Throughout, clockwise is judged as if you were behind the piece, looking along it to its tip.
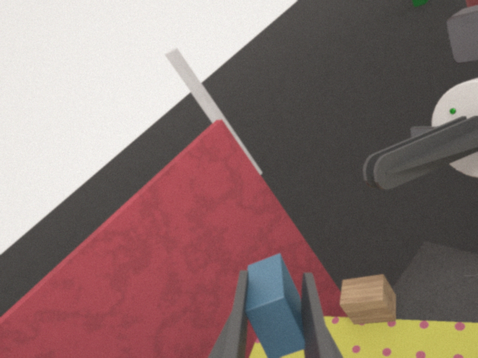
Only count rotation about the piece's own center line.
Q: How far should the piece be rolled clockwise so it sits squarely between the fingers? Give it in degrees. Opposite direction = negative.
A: 24

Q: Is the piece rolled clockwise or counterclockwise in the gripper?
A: Counterclockwise

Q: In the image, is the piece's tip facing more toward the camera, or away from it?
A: Away
